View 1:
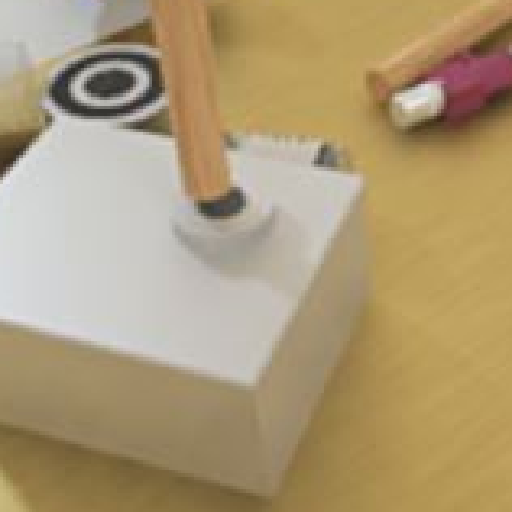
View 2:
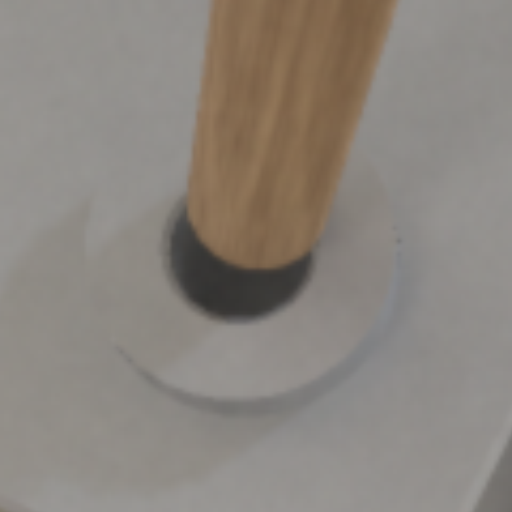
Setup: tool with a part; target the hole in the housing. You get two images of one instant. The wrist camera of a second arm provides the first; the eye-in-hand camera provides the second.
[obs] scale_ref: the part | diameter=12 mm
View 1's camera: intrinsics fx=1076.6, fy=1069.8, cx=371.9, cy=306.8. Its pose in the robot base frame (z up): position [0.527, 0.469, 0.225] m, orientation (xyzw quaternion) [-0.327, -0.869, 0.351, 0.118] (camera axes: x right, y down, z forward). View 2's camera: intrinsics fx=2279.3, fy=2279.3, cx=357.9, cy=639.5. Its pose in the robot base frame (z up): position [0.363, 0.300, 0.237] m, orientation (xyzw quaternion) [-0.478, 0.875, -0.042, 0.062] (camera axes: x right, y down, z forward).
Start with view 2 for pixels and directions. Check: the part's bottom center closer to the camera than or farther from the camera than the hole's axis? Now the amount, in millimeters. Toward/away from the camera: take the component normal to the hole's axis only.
2 mm farther
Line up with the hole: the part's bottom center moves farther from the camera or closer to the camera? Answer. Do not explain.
Closer
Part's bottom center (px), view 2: (258, 200)
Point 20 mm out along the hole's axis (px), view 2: (208, 166)
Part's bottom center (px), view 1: (207, 187)
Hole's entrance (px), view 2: (239, 246)
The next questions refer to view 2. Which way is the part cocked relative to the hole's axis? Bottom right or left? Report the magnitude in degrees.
10° left
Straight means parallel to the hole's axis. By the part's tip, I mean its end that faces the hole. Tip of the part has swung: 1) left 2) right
1
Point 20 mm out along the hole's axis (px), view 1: (210, 137)
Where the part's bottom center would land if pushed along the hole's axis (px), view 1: (209, 197)
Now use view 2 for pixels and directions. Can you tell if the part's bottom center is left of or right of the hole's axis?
Right
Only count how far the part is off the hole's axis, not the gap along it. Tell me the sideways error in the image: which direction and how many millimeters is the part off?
Right, 3 mm
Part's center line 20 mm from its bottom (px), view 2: (277, 113)
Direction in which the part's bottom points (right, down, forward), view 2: [-0.12, 0.14, 0.98]
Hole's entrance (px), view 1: (221, 201)
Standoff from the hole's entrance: 3 mm
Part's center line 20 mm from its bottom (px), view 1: (195, 114)
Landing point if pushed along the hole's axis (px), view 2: (262, 212)
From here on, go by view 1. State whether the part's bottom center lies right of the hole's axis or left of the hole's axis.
Left
